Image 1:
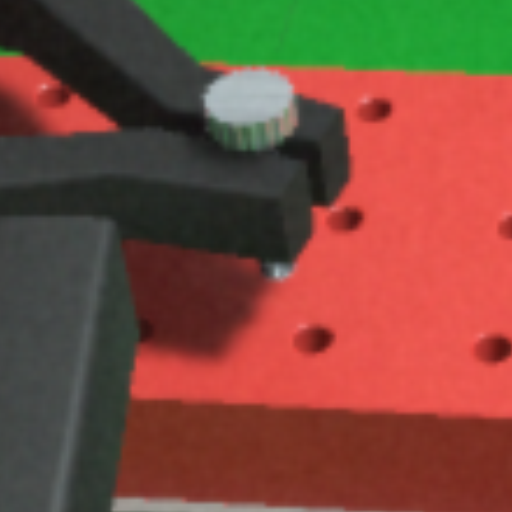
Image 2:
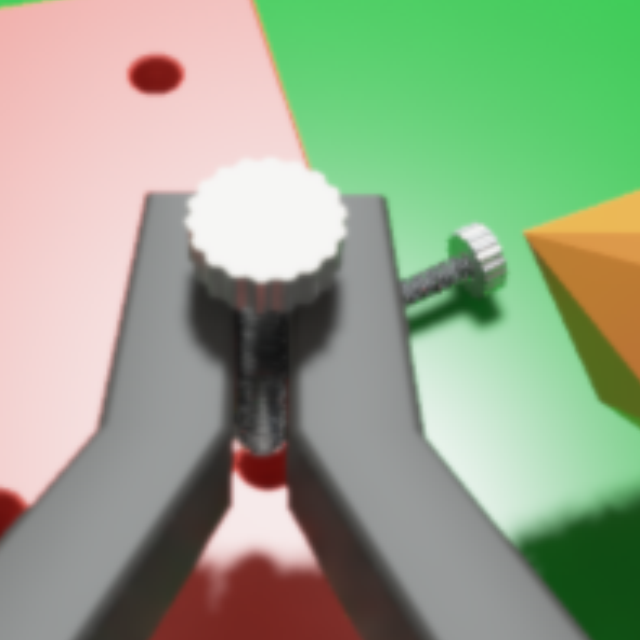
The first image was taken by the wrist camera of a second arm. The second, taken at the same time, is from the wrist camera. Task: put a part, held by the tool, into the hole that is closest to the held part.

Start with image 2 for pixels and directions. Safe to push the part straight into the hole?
Not yet. Move the part 0.5 mm right and 3.3 mm away from the camera. Then push it straight in.

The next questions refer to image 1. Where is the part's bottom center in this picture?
(278, 269)

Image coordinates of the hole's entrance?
(311, 338)

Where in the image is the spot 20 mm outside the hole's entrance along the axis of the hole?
(290, 202)

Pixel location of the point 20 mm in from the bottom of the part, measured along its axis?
(253, 127)

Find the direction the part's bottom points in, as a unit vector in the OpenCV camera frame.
[0.05, 0.70, 0.71]

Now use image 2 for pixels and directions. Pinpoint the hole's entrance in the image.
(267, 463)

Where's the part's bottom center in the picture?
(261, 433)

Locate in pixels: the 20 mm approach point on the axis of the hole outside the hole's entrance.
(272, 303)

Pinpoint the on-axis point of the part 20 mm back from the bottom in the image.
(265, 259)

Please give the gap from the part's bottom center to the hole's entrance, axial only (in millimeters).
9.0 mm

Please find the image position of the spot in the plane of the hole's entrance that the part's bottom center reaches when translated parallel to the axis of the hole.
(259, 500)

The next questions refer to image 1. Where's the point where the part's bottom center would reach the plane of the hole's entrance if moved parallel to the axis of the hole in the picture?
(287, 328)

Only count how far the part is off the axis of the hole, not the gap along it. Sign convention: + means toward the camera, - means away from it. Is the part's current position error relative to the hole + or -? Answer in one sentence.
The error is -.

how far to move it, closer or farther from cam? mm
closer, 2.2 mm
